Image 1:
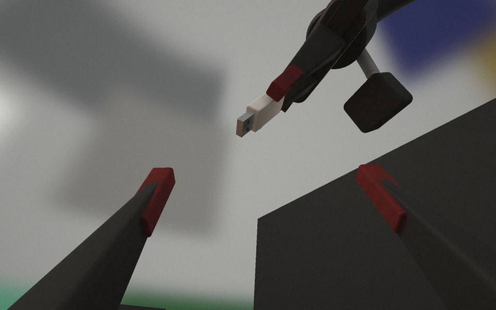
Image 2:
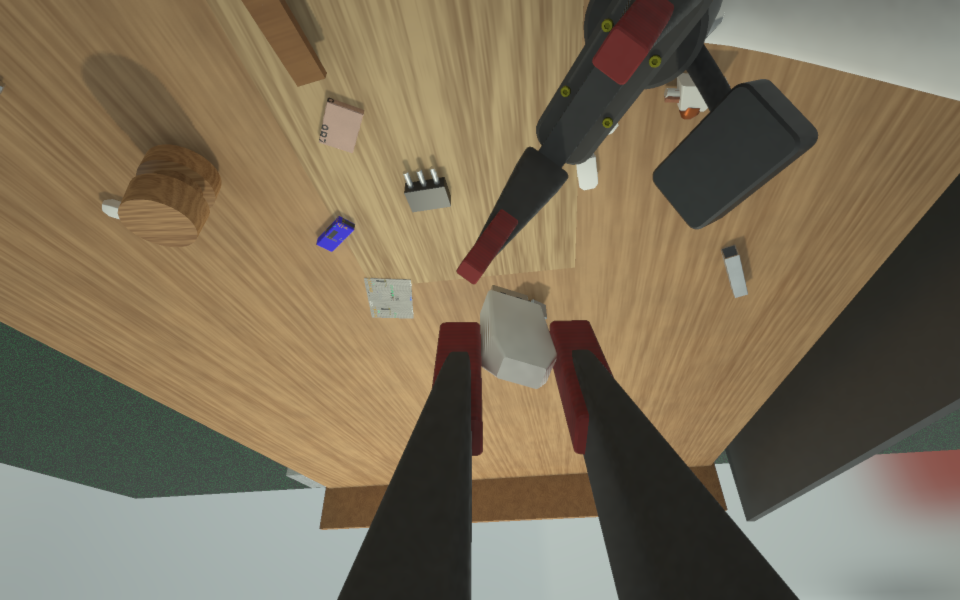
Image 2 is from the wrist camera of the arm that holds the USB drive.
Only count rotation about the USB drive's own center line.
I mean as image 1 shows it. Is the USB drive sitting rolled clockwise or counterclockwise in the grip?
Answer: counterclockwise
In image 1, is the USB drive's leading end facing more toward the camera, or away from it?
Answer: toward
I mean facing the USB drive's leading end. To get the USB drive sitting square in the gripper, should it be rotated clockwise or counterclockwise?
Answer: clockwise
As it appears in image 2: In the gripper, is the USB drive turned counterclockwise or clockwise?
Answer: clockwise
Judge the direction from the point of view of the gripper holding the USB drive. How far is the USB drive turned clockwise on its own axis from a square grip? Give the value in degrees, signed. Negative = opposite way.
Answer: 19
